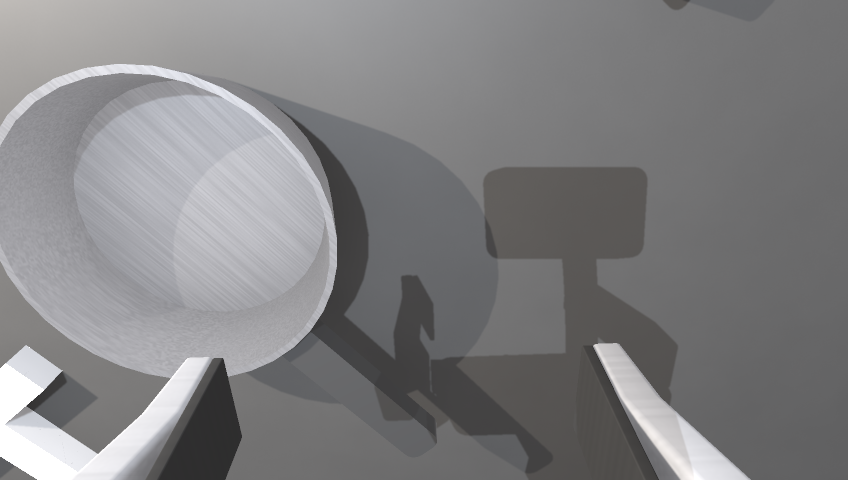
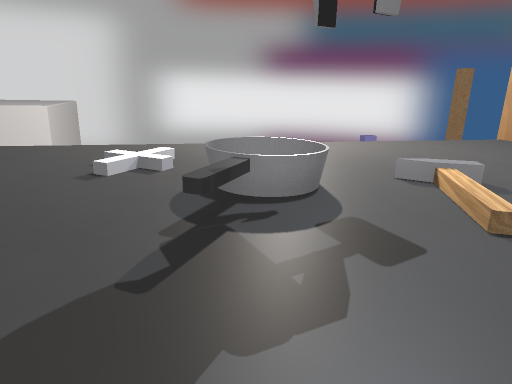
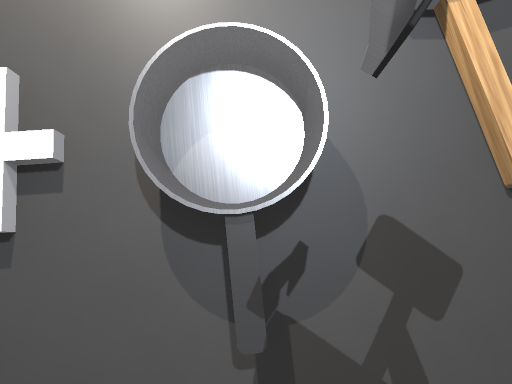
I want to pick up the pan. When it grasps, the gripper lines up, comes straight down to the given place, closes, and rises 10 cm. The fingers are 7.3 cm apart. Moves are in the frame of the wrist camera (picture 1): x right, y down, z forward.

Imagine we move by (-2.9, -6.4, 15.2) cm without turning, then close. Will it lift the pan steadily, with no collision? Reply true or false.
false
